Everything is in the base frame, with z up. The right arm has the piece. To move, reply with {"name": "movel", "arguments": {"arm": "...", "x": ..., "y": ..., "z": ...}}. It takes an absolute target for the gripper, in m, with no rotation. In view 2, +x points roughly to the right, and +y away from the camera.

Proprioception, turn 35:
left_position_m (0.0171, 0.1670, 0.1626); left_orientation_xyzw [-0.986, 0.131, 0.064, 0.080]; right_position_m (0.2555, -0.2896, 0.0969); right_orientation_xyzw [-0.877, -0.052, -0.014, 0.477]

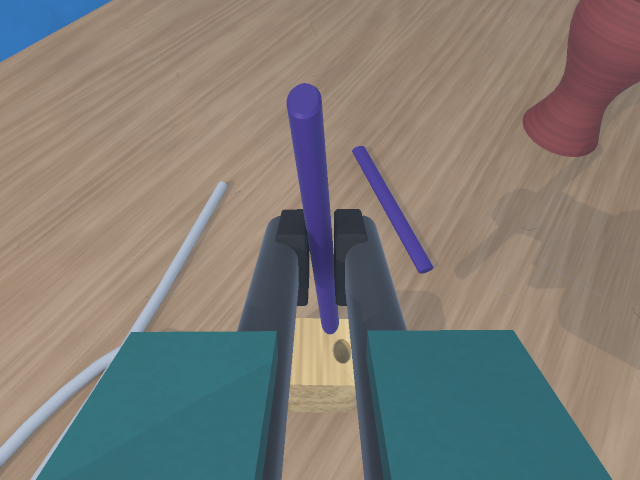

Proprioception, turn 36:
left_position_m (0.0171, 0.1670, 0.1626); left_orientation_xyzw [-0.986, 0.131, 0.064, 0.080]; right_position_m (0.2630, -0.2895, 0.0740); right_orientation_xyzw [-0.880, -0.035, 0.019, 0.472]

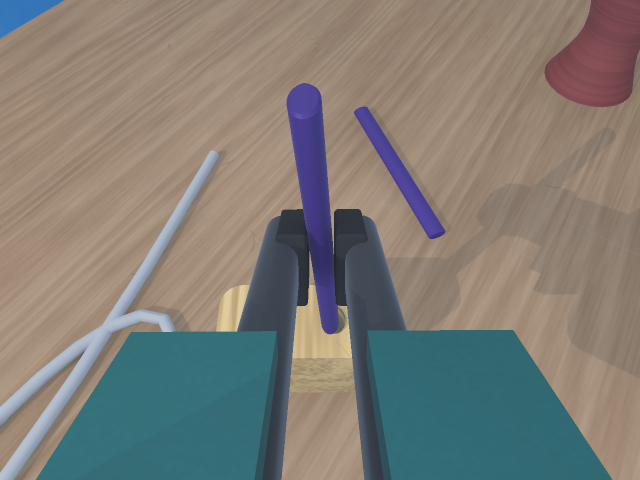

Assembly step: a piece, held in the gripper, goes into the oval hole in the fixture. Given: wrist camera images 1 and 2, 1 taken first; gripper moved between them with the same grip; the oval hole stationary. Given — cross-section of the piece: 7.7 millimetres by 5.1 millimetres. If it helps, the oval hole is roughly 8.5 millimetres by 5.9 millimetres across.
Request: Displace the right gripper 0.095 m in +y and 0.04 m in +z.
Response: {"name": "movel", "arguments": {"arm": "right", "x": 0.2630, "y": -0.1945, "z": 0.1140}}
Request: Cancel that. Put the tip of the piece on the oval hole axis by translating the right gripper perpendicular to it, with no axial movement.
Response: {"name": "movel", "arguments": {"arm": "right", "x": 0.2645, "y": -0.2875, "z": 0.0740}}
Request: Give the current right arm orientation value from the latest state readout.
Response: [-0.880, -0.035, 0.019, 0.472]
